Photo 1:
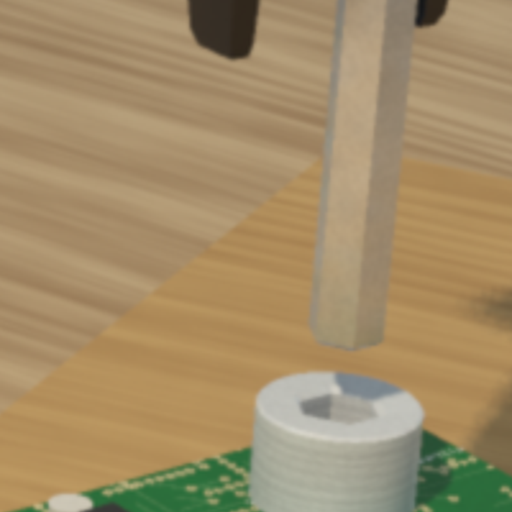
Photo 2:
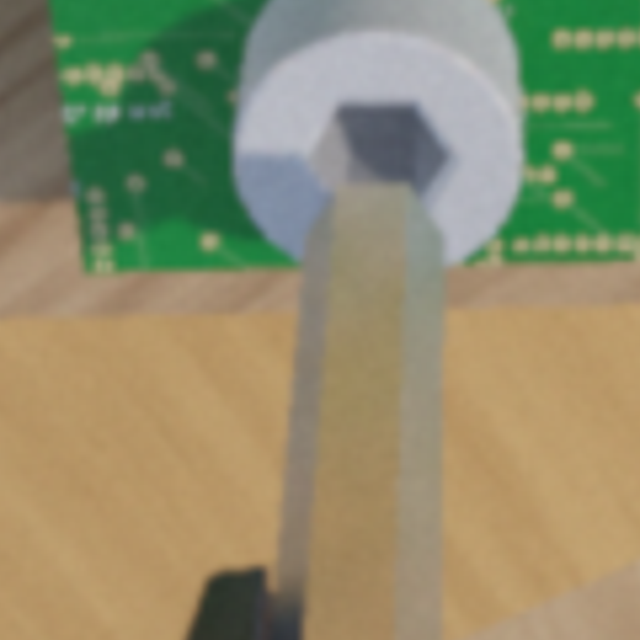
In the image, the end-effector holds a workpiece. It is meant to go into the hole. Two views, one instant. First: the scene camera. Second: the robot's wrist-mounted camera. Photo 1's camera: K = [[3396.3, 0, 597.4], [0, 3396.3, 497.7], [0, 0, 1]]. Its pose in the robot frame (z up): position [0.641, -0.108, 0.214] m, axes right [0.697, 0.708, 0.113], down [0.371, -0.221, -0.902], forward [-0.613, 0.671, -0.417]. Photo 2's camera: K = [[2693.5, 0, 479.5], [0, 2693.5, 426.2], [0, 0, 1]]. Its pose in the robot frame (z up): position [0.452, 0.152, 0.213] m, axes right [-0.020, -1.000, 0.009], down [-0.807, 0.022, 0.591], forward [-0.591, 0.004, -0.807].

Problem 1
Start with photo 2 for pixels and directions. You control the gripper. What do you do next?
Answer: It's lined up and straight, so push it straight in.
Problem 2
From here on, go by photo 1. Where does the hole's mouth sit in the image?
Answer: [340, 404]
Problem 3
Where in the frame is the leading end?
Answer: [345, 337]
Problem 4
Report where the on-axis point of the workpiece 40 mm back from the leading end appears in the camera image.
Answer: [374, 31]
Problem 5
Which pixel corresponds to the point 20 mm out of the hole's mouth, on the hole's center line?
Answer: [353, 256]
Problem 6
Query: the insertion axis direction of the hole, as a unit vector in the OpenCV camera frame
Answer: [-0.11, 0.90, 0.42]
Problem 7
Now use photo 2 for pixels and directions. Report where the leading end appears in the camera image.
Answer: [374, 231]
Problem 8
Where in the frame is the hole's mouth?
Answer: [377, 163]
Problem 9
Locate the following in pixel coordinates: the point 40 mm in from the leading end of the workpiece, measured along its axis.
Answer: [357, 592]
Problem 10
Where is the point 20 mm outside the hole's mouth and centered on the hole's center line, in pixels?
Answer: [371, 315]
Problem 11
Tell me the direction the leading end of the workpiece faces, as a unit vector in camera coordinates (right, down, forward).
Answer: [-0.01, -0.59, 0.81]
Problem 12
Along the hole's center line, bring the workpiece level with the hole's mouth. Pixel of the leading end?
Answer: [377, 165]
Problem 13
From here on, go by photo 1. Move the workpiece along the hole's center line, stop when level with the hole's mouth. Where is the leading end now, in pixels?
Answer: [339, 403]
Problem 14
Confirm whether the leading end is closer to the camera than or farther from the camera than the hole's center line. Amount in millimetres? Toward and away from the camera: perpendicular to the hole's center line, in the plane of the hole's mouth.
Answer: Farther, 0.1 mm
